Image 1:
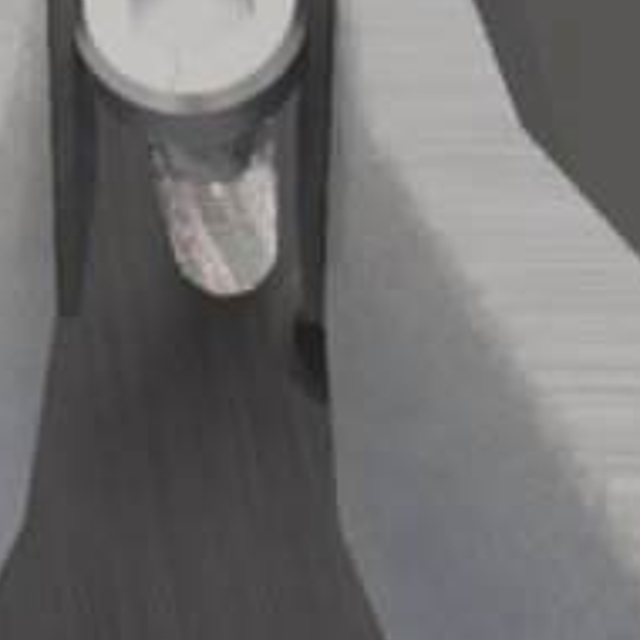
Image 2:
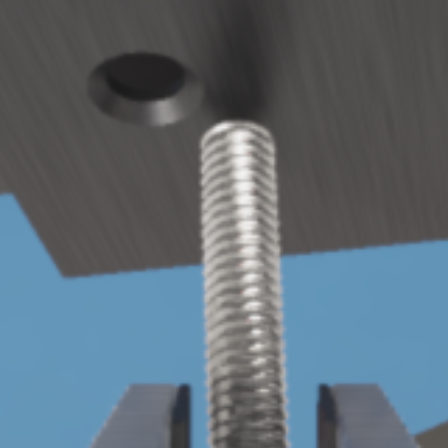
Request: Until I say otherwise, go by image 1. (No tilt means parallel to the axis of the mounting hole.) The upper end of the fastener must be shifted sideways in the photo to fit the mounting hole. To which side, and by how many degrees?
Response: Right, 2°
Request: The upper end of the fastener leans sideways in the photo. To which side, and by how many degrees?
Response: Left, 2°
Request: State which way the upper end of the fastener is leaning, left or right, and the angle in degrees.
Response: Left, 2 degrees
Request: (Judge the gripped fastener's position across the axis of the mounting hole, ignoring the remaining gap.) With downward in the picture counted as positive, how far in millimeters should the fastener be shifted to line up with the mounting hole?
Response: +6 mm
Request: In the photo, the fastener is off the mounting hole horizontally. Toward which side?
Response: The left side
